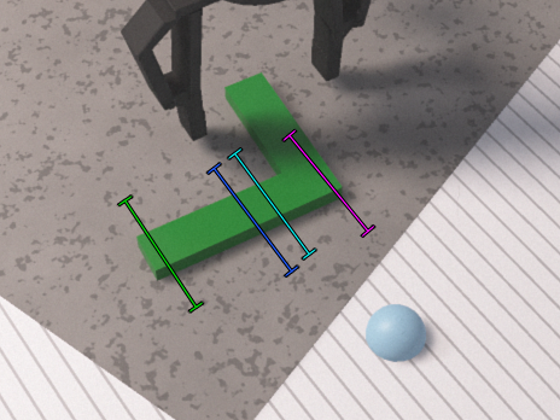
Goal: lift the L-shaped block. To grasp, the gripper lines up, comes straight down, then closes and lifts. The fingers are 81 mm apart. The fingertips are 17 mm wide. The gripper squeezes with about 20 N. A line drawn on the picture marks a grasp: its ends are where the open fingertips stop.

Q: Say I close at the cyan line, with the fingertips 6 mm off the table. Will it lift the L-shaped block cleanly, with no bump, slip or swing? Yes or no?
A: Yes
